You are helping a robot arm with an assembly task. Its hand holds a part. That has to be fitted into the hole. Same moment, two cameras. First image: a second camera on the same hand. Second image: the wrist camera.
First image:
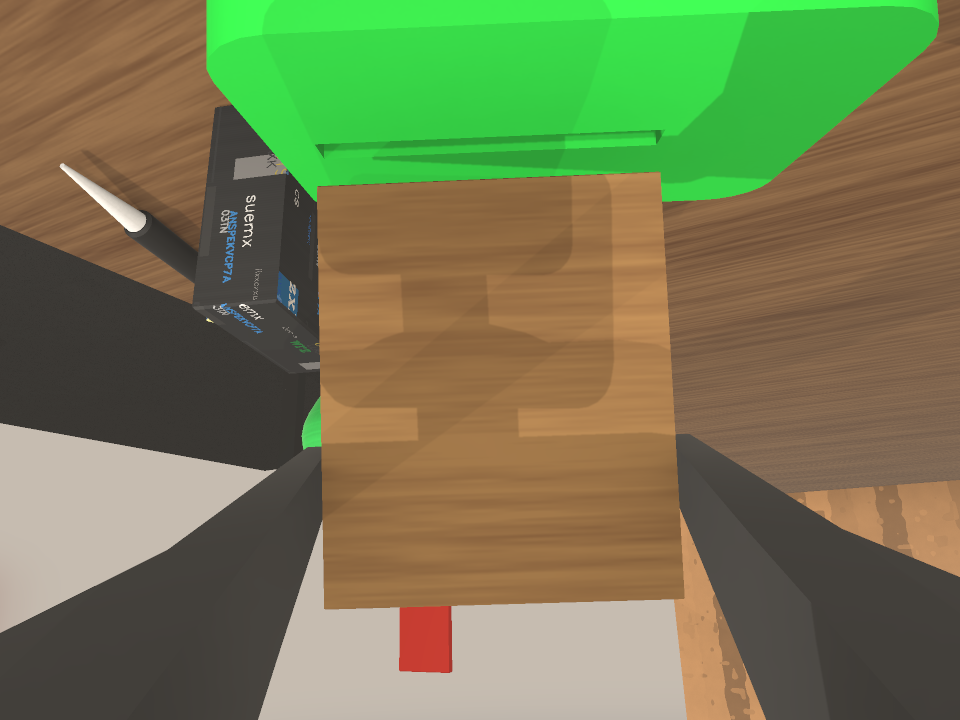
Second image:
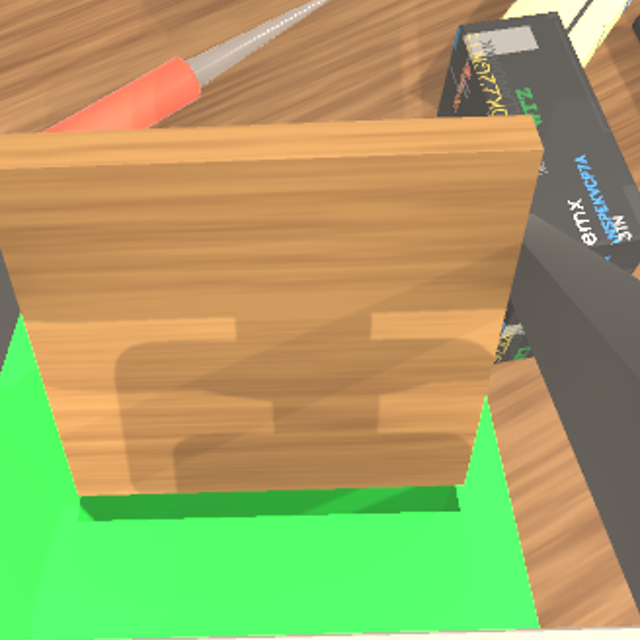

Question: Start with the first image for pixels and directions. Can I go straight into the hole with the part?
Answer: Yes. It's lined up and straight, so guide it straight in.
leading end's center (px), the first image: x=487, y=183
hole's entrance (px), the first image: x=489, y=144
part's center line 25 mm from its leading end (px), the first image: x=493, y=323
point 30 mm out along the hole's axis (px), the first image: x=495, y=311
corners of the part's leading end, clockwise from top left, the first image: x=316, y=185, x=660, y=171, x=653, y=181, x=324, y=195
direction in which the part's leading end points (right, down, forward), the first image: [-0.04, -1.00, 0.08]
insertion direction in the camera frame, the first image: [-0.03, -1.00, 0.08]
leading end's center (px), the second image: x=270, y=474
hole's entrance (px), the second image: x=267, y=496
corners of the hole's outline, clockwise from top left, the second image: x=82, y=481, x=453, y=471, x=460, y=511, x=77, y=521
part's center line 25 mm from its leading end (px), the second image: x=266, y=385
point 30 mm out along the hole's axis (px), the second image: x=263, y=394
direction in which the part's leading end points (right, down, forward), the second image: [0.04, 0.75, 0.66]
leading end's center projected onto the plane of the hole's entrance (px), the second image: x=270, y=496
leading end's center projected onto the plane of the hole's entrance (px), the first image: x=486, y=144
